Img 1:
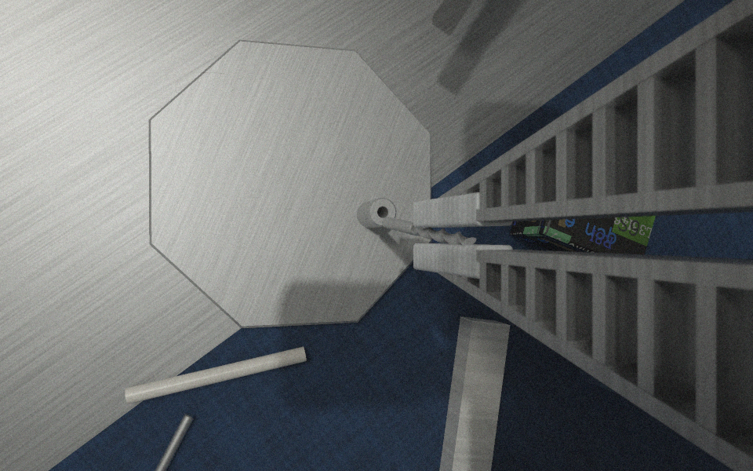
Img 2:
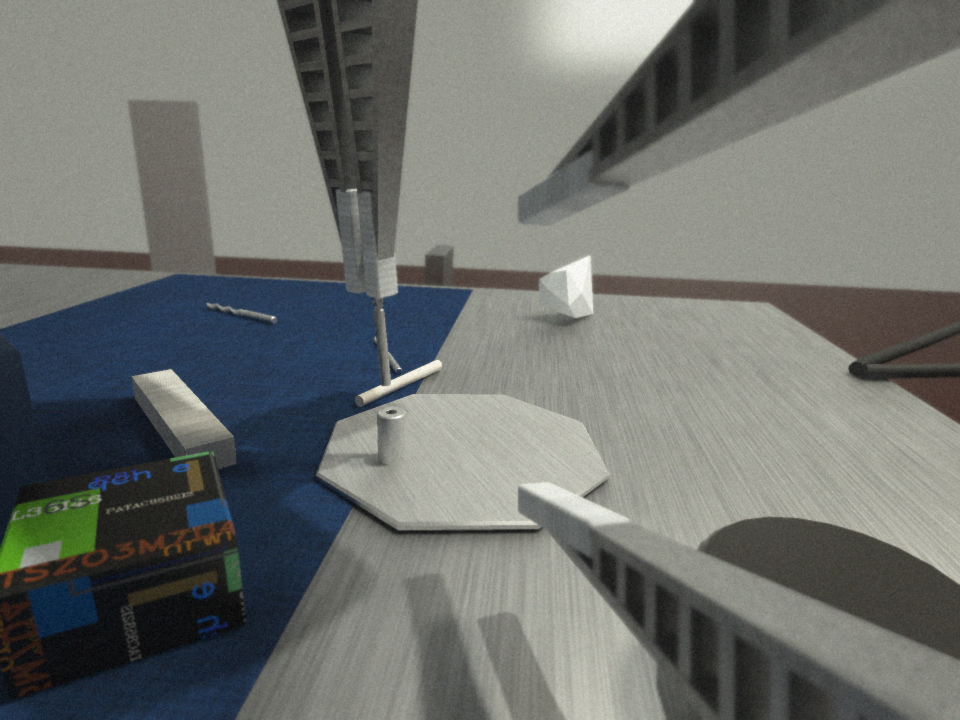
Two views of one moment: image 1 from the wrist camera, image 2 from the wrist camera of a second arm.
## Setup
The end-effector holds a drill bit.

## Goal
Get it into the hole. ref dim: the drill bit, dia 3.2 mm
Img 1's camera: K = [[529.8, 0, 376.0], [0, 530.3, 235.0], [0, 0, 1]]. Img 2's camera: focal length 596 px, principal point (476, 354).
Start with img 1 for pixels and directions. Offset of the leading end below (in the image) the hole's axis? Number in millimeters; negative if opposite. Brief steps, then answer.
Leading end at (387, 222), hole at (382, 212)
Gap along the axis ≈ 7.6 mm
Pushed straight in, it lands at (379, 223)
Its miss has a component of 10.5 px toward the bottom of the picture
Scale that way ≈ 3.29 px/mm
Offset = 10.5 / 3.29 = 3.2 mm
=> +3.2

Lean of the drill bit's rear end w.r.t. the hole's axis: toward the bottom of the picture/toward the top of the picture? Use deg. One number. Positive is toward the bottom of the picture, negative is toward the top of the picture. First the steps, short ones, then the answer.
Leading end at (387, 222)
50 mm back along its center line: (460, 239)
If it were straight, that would be at (457, 214)
The difference has a component of 25.9 px toward the bottom of the picture
At about 5.01 px/mm, that's 25.9 / 5.01 = 5.2 mm
Its rear end leans asin(5.2 / 50) = 6° that way, so its leading end points toward the top of the picture
=> +6

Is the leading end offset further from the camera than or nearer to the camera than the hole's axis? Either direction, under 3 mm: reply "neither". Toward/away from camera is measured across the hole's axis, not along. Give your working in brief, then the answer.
Img 1: leading end at (387, 222), hole at (382, 212)
Img 2: leading end at (386, 385), hole at (391, 411)
Let g be the gap along the axis, d the offset away from img 1's camera, and s the offset downward in img 1
s ≈ 3.2 mm
In img 1 it looks 0.6 mm out along the axis: 0.28 g + 0.96 d - 0.03 s = 0.6
In img 2 it looks 8.3 mm out along the axis: 0.91 g - 0.31 d + 0.27 s = 8.3
Solving: g = 7.7 mm, d = -1.5 mm
=> neither
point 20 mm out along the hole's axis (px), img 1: (403, 208)
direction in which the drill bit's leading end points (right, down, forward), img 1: [-0.28, -0.09, 0.96]
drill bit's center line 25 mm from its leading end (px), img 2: (378, 306)
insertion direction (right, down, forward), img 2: [-0.03, 0.95, 0.32]
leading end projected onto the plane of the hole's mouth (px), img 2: (386, 407)

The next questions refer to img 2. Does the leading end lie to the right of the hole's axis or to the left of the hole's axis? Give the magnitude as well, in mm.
left, 1.4 mm

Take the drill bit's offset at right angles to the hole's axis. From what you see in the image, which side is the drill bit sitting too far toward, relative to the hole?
The left
